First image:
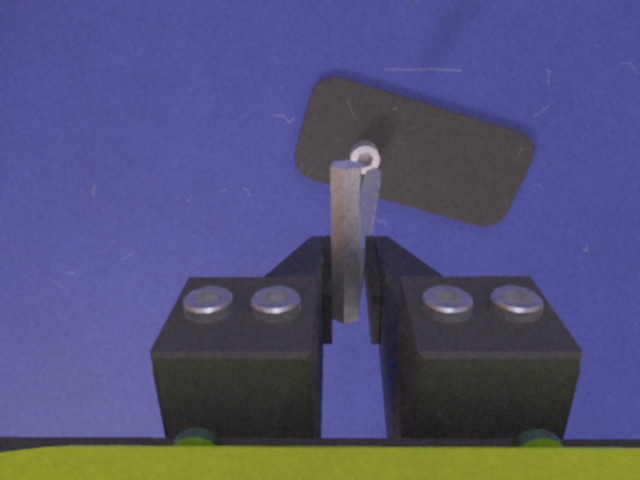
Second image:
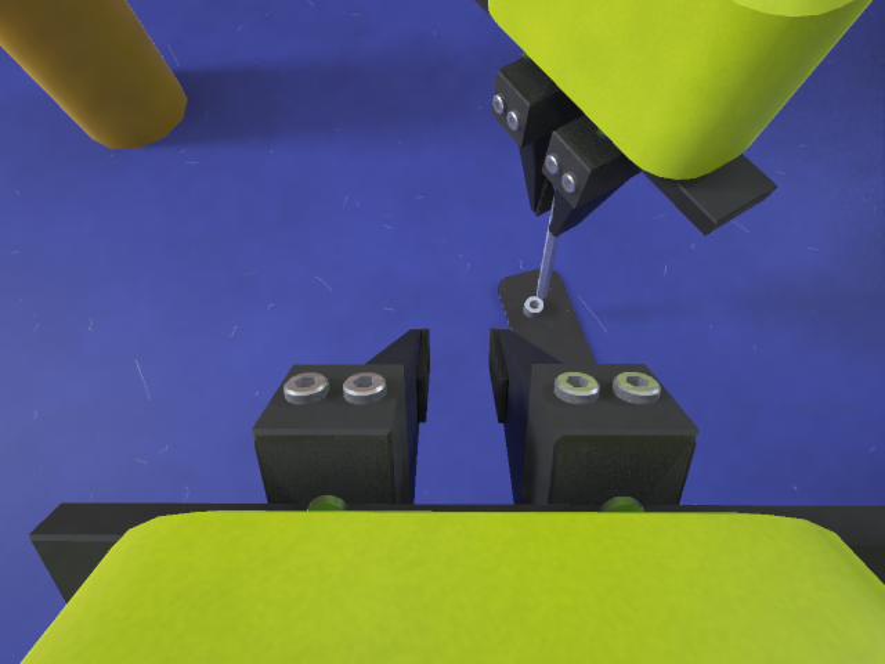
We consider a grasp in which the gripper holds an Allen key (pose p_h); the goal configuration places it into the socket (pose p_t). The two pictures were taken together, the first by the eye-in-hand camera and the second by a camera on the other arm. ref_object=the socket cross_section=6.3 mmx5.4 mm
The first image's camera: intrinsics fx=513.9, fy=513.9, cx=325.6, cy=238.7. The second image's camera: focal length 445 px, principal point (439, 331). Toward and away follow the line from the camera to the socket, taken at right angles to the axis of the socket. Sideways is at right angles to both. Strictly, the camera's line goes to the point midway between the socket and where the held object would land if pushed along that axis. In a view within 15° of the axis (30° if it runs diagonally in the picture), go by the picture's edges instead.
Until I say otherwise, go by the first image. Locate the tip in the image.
(373, 175)
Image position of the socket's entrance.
(365, 160)
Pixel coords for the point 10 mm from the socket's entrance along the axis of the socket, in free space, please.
(366, 168)
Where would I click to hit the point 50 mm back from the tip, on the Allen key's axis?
(360, 237)
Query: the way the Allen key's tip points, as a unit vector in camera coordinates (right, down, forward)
[0.15, -0.42, 0.89]
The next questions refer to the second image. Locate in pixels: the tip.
(541, 295)
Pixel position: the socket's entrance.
(534, 304)
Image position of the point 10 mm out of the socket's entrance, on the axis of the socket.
(537, 297)
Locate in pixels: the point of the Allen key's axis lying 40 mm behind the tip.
(550, 250)
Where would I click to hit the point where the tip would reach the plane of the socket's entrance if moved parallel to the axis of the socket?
(535, 307)
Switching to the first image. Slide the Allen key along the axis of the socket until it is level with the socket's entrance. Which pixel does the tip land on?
(370, 161)
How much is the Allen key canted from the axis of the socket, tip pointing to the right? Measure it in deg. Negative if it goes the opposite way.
8
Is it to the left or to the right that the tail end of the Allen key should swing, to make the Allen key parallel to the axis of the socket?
right
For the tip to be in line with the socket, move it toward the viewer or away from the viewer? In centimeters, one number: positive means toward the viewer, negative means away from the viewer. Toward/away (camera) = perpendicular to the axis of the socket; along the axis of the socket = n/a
0.1
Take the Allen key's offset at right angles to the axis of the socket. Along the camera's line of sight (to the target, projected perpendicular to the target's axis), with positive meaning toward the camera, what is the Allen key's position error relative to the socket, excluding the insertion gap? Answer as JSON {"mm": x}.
{"mm": -1}
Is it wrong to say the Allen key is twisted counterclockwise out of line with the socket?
No
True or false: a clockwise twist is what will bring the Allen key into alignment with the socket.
True
